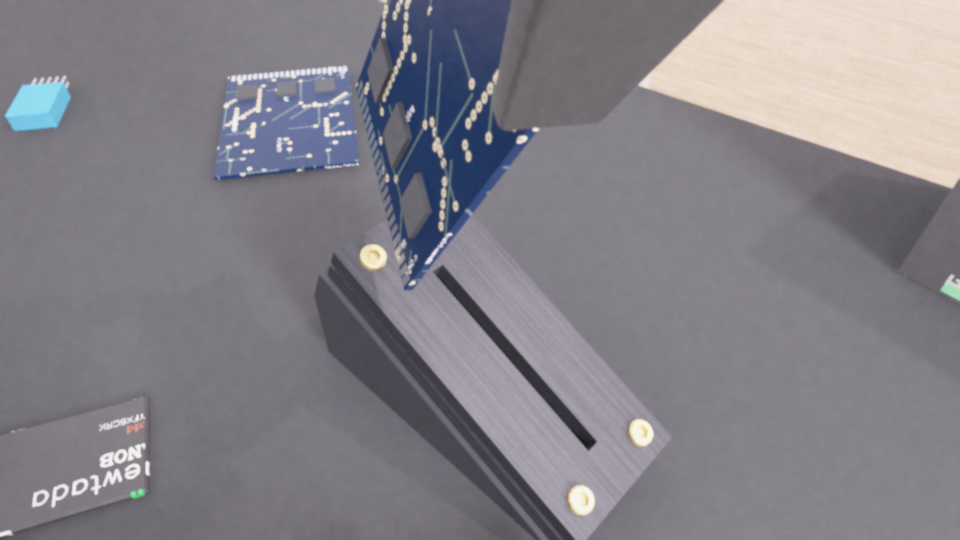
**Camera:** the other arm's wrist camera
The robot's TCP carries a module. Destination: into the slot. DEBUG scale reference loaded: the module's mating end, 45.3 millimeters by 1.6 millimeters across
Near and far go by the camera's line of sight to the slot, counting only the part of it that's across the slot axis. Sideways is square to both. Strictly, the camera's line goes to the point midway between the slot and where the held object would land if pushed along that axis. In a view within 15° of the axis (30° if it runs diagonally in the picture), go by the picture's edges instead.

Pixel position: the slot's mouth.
[513, 355]

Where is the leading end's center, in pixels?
[382, 182]

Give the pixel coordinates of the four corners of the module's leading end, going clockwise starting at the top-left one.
[355, 88], [363, 89], [411, 288], [403, 289]

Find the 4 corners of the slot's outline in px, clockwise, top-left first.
[432, 271], [442, 264], [597, 441], [588, 451]

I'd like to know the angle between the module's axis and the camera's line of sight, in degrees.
36

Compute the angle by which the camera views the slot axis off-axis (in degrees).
28

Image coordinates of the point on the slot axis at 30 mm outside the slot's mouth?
[579, 294]

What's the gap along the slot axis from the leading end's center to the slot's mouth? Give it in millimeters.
10.3 mm

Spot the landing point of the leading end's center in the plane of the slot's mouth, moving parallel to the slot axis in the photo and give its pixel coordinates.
[373, 210]

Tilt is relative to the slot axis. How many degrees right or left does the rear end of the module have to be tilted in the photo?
5° left.

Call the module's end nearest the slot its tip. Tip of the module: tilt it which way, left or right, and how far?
5° to the right

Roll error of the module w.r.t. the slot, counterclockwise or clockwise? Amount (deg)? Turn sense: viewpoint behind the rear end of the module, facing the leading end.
27 deg clockwise

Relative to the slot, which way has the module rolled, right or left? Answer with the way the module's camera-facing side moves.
Left

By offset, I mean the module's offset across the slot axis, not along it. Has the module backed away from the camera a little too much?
Yes

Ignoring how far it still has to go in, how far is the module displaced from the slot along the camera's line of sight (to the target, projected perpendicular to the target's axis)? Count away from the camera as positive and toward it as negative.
+11.5 mm
